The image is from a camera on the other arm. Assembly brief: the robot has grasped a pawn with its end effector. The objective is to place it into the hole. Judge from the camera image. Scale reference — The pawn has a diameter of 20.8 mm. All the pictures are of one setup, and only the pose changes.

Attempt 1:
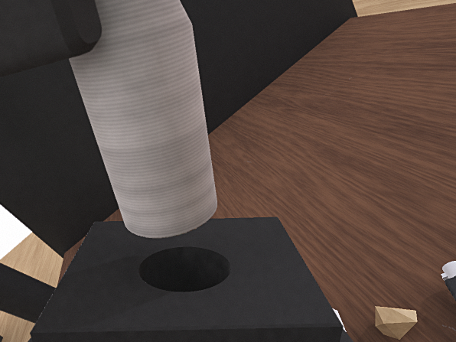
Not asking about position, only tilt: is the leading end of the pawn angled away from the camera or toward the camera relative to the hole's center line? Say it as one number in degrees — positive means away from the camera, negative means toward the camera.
9
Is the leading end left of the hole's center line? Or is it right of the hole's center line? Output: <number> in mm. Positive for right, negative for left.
-2.7
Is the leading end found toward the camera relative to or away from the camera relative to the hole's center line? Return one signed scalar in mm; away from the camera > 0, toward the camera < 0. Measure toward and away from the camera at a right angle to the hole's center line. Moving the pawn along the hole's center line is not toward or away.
1.1
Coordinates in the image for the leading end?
(170, 212)
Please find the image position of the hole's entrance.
(184, 266)
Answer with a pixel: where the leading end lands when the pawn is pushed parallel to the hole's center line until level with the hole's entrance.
(173, 265)

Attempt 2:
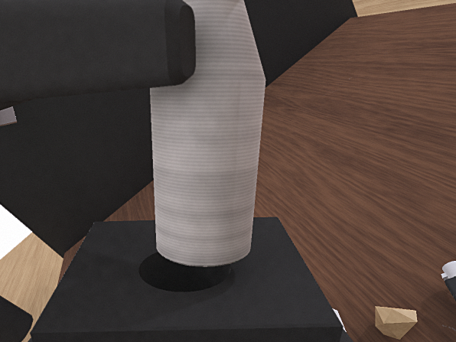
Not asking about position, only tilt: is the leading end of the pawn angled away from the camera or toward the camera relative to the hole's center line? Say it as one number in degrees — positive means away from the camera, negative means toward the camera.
-3
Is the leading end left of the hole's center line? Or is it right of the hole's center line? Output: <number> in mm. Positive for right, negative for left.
4.3
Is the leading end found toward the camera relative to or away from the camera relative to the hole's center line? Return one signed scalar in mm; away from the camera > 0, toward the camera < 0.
-2.0
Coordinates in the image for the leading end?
(203, 247)
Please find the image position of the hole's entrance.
(184, 266)
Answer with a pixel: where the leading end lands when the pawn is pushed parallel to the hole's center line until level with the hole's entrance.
(203, 270)

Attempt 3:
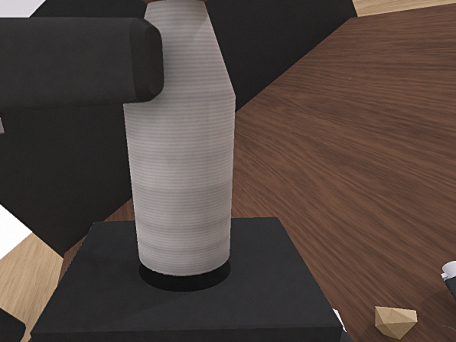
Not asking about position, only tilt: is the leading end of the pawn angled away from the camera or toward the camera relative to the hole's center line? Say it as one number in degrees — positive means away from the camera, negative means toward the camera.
0
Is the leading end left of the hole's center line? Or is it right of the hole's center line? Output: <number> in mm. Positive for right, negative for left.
0.0
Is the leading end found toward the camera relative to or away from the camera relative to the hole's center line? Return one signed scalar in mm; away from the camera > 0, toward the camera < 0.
0.0
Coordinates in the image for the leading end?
(184, 254)
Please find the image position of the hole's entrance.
(184, 266)
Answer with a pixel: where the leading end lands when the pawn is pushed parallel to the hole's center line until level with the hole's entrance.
(184, 266)

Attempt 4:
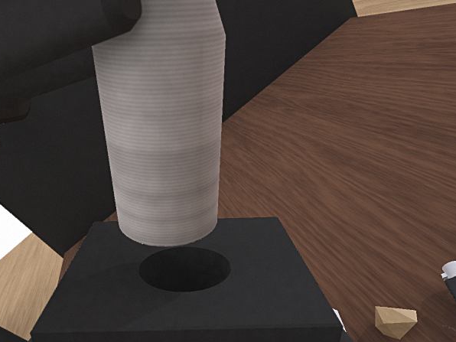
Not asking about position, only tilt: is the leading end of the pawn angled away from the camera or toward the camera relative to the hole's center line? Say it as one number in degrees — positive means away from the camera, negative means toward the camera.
8
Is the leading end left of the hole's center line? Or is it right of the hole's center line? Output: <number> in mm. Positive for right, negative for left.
-3.2
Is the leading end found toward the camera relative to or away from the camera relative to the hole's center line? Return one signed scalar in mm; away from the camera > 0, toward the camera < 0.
-2.4
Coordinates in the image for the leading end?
(168, 220)
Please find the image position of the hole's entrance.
(184, 266)
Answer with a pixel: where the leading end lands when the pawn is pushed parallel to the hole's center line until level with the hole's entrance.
(171, 272)

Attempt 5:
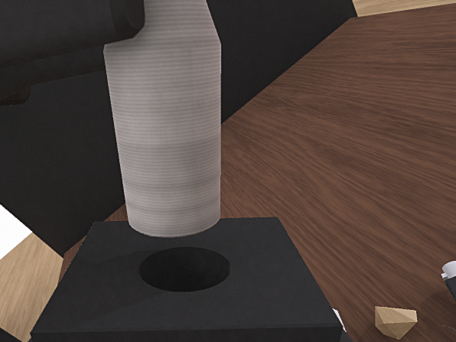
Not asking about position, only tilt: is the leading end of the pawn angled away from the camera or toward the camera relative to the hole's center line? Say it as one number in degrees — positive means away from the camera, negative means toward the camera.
3
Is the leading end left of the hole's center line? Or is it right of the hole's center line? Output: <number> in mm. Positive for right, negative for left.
-1.9
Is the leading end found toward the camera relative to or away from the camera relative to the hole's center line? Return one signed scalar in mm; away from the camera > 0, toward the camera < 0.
2.9
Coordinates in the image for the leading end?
(174, 217)
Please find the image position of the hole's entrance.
(184, 266)
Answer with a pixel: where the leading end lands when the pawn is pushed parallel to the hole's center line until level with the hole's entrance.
(176, 261)

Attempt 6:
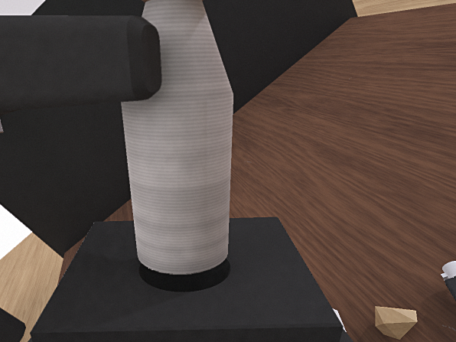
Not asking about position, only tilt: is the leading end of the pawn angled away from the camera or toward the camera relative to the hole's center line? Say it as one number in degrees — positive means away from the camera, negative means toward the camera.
0
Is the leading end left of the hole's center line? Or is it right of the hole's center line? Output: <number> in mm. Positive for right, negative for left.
-0.4
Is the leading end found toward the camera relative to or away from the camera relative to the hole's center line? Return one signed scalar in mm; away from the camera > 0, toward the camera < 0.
0.2
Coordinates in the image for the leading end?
(182, 253)
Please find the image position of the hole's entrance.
(184, 266)
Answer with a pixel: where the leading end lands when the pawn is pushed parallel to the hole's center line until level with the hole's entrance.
(183, 266)

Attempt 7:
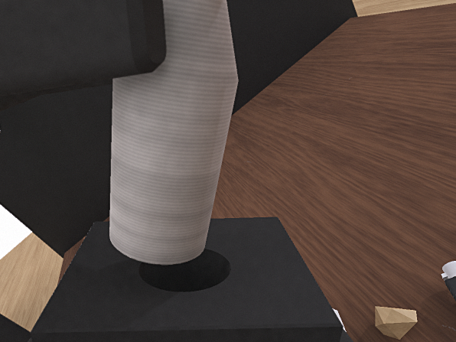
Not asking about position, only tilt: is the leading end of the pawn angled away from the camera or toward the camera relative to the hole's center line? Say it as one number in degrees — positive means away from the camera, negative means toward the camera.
6
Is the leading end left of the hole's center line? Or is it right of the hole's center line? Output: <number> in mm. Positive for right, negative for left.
-5.8
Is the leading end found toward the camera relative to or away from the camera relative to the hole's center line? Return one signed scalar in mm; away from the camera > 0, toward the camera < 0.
-2.2
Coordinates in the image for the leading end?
(157, 239)
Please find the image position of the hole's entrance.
(184, 266)
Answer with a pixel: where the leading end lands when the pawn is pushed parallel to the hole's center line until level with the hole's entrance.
(160, 272)

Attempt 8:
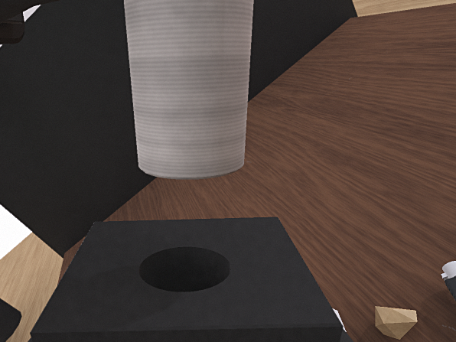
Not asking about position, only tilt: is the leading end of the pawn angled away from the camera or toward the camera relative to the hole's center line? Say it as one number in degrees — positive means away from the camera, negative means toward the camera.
1
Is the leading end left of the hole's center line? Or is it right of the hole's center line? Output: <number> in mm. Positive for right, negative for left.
2.0
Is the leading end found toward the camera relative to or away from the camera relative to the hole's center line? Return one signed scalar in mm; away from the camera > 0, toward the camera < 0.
-1.4
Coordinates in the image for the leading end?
(191, 165)
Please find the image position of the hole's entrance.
(184, 266)
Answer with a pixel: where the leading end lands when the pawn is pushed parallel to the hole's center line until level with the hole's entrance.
(193, 269)
